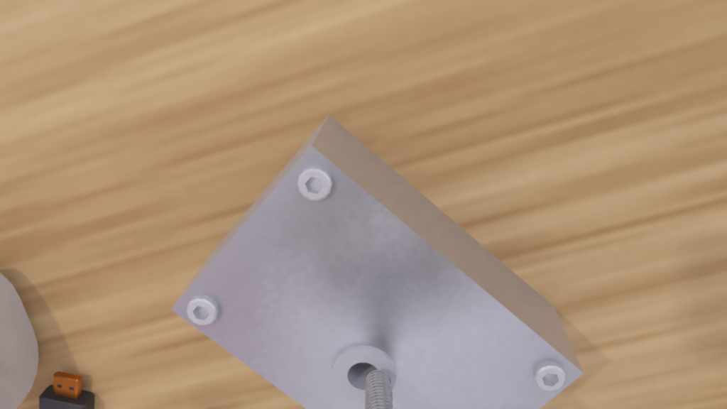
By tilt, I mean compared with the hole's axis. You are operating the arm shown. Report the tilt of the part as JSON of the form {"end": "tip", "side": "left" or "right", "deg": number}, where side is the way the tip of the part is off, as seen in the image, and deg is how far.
{"end": "tip", "side": "left", "deg": 3.2}

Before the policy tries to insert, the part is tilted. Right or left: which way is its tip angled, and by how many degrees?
Left, 3.2 degrees

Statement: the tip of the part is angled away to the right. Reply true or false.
false

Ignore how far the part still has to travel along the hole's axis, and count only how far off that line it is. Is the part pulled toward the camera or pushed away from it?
pulled

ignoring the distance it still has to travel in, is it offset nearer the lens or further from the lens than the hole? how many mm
nearer the lens, 0.8 mm

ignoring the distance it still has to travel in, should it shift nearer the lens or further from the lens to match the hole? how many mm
further from the lens, 0.8 mm

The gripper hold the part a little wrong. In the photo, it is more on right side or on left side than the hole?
Right side

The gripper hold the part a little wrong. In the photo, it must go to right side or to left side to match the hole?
Left side
